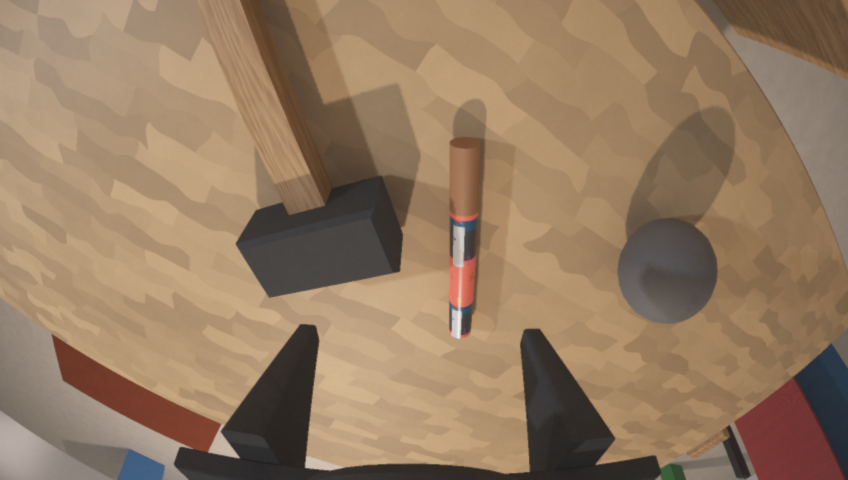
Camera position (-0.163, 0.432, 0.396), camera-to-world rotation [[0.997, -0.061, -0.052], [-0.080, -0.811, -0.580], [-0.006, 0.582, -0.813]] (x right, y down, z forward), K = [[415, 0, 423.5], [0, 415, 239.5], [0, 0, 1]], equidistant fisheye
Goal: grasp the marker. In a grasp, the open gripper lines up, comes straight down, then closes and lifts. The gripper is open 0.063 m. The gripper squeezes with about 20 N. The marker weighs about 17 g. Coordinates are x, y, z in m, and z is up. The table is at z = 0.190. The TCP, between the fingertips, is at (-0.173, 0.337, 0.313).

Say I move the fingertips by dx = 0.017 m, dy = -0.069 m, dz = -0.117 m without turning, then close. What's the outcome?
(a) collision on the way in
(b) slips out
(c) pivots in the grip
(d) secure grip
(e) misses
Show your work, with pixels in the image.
Open fingertips: (409, 264) and (509, 266)
Their height above the table: 0.006 m
Way in: clear.
The fingers overlap it by 0.010 m from their tips.
Width at the pads: 0.015 m
Once gripped, the pads press on it head-on.
Weight: about 17 g
Center of mass: (462, 251), 0.013 m horizontally from the middle of where it's gripped
The pads can hold that.
Answer: d
